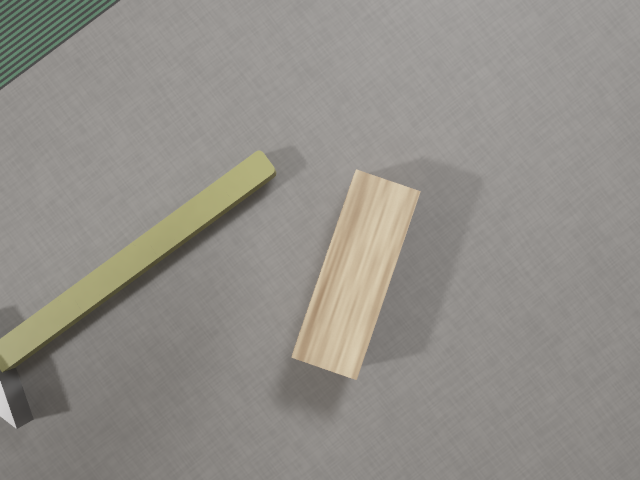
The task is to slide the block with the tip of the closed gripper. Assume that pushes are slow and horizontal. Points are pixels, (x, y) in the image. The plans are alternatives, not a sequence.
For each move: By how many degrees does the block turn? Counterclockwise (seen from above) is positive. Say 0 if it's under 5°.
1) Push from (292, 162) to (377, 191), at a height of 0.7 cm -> -17
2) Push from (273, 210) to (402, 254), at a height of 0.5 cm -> -44
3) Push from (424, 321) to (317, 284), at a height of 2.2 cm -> -38
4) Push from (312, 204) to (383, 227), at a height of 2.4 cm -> -27
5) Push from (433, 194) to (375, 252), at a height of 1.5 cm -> 20
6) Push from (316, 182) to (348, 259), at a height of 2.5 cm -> -11
